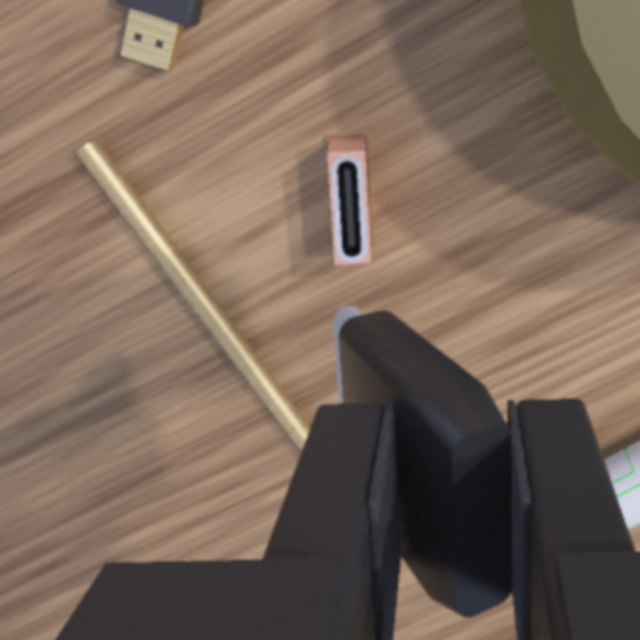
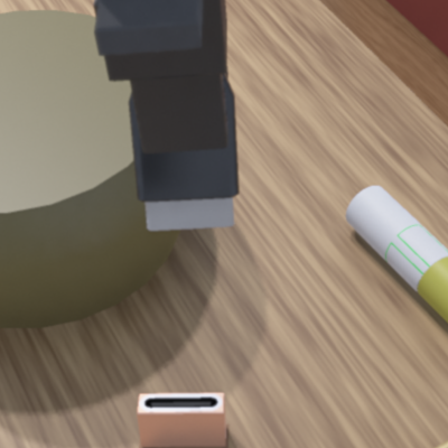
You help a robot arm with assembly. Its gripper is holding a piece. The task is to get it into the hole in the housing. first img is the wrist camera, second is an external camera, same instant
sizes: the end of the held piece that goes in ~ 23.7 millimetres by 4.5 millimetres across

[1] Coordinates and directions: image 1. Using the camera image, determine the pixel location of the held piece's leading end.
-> (350, 377)

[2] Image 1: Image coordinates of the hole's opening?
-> (349, 209)

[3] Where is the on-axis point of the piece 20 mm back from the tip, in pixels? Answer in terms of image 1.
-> (406, 437)

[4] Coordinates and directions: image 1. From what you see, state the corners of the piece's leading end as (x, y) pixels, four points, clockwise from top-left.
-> (331, 310), (359, 304), (368, 441), (342, 449)

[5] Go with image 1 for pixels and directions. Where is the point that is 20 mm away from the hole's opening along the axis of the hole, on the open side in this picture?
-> (348, 235)

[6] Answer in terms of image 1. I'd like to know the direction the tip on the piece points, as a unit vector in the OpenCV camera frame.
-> [-0.48, -0.20, 0.85]

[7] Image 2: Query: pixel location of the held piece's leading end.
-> (190, 226)

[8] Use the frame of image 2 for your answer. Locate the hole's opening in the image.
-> (180, 402)

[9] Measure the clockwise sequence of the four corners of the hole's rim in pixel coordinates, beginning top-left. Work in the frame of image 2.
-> (144, 397), (217, 396), (217, 407), (143, 408)

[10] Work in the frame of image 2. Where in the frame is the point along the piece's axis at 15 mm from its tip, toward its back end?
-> (186, 171)

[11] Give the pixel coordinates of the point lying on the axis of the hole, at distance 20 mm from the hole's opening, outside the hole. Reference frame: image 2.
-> (176, 358)

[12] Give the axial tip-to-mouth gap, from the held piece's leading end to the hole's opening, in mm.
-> 69.4

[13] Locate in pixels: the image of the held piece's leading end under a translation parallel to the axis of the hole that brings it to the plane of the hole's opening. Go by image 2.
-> (203, 401)

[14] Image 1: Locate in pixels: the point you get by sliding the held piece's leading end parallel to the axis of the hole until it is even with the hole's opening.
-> (353, 238)

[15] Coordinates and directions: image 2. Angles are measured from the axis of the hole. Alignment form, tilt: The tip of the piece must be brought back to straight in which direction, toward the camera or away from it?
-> The tip must be brought back 22° away from the camera.

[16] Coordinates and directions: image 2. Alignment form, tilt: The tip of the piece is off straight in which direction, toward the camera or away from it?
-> The tip is off straight by 22° toward the camera.

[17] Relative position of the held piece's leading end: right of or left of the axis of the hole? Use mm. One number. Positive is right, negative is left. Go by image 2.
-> +7.4

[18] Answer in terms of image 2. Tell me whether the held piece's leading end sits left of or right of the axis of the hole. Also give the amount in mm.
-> 7.4 mm right

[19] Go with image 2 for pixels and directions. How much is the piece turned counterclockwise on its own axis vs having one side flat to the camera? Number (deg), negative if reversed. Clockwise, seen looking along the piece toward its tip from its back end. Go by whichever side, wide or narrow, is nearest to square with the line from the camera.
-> -5

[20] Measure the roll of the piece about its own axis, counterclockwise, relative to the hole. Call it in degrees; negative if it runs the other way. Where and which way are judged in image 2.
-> 0
